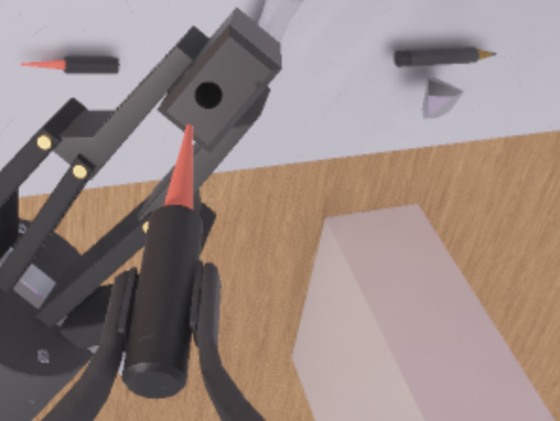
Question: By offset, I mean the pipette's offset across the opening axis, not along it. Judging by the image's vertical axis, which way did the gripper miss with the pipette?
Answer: Down
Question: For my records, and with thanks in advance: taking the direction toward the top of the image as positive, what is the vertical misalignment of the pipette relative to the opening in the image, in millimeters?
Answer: -1.5 mm
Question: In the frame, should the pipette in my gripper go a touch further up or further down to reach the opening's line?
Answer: up
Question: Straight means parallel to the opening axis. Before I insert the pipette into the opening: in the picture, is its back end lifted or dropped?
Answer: Dropped
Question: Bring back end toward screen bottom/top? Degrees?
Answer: Toward screen top, 31°
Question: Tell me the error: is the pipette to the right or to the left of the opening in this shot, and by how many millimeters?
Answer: To the left, 2.5 millimeters
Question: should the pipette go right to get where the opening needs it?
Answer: yes
